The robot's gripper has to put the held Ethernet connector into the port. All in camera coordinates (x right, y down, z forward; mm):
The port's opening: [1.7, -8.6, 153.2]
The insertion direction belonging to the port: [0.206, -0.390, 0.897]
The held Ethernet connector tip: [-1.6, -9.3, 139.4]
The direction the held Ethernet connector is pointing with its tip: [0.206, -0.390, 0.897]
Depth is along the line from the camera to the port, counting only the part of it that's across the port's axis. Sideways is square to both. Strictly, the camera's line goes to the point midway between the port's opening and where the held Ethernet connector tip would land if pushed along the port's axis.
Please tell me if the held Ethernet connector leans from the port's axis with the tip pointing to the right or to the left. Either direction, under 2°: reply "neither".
neither
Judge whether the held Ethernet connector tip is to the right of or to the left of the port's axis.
left
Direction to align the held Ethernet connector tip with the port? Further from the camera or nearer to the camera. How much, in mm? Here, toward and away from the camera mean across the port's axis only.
5.0 mm further
